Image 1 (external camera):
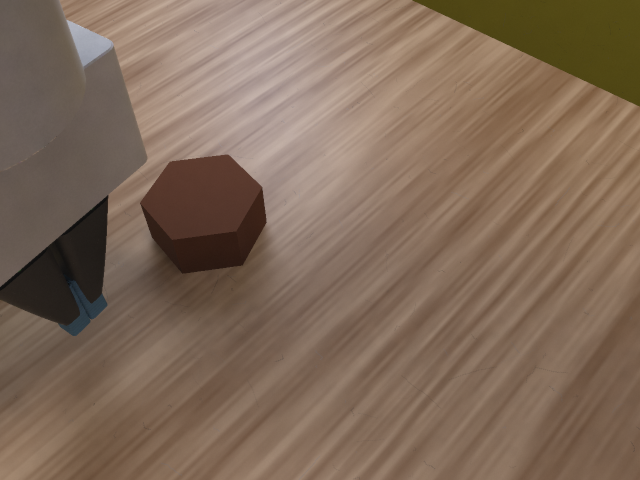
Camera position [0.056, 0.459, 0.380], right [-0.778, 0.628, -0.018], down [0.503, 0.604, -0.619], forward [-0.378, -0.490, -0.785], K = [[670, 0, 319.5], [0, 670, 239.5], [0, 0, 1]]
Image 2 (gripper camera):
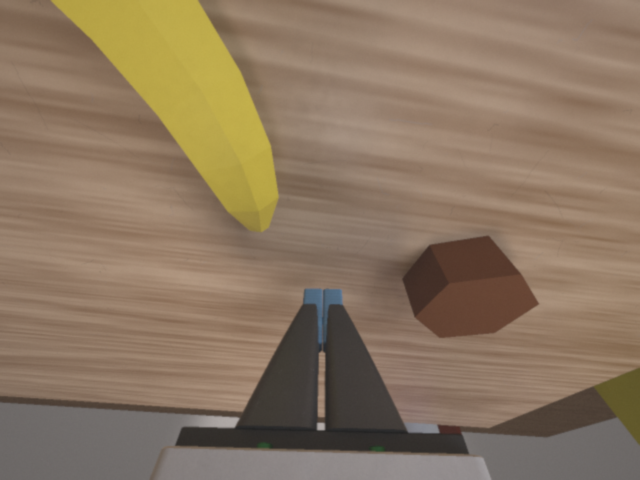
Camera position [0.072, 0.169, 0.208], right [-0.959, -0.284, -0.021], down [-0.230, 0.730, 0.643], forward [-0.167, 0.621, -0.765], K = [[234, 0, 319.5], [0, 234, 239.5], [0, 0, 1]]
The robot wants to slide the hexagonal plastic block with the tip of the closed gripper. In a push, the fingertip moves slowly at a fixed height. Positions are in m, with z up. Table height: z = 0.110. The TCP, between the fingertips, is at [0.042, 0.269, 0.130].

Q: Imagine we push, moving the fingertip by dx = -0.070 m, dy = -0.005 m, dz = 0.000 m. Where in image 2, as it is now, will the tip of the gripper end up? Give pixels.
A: [441, 311]

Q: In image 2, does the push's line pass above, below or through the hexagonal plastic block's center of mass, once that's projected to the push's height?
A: Below it

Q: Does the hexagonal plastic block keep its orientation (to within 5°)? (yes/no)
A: no
